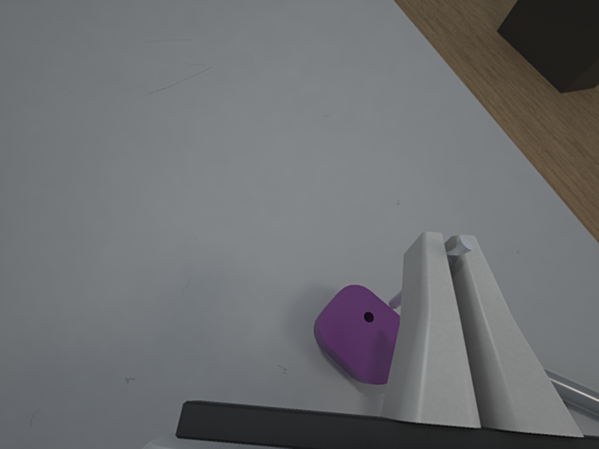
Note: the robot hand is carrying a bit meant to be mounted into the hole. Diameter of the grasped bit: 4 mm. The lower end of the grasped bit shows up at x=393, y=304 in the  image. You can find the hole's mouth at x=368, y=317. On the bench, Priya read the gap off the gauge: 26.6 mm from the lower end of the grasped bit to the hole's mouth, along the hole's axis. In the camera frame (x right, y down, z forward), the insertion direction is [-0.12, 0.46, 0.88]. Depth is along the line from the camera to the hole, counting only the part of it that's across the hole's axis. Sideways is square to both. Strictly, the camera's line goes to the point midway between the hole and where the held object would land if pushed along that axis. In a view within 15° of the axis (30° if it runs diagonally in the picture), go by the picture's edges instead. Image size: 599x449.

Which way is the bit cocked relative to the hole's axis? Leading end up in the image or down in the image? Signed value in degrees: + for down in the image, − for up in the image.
5
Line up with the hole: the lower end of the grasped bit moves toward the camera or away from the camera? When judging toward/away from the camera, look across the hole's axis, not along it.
Toward
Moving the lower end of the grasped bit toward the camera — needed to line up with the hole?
Yes
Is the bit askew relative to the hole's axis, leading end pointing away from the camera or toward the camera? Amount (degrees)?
Away, 2 deg
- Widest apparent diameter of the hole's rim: 11 px
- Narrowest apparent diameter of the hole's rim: 10 px
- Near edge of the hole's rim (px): x=364, y=319
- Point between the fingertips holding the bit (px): x=436, y=244
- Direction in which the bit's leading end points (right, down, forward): [-0.05, 0.52, 0.85]
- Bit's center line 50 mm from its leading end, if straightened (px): x=476, y=261
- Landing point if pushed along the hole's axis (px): x=370, y=315
